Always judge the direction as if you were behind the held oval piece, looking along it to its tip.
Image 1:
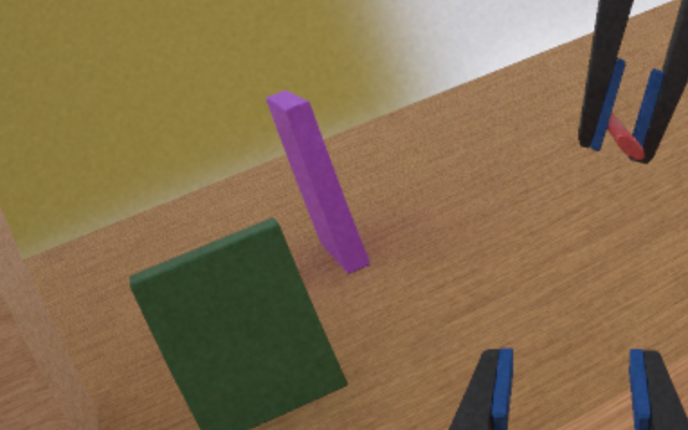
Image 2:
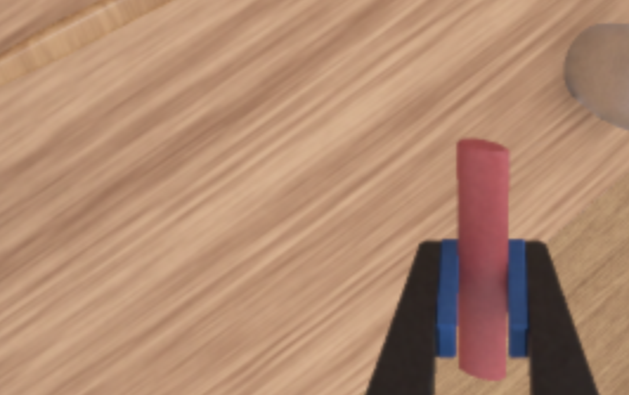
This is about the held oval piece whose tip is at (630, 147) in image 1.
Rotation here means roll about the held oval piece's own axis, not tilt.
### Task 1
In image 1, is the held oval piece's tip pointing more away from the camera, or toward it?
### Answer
toward
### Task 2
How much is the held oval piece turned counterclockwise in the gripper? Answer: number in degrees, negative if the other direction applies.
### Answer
25
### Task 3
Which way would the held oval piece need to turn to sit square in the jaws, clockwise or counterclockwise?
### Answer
clockwise
